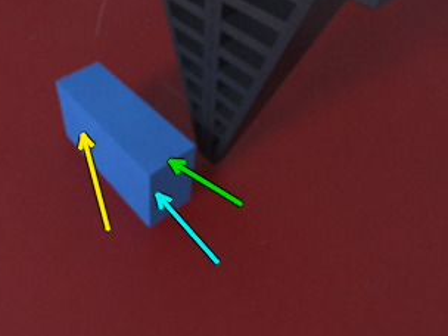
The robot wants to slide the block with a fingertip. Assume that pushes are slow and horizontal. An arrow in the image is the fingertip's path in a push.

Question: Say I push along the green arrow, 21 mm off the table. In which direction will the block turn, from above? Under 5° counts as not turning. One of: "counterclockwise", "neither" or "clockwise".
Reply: neither
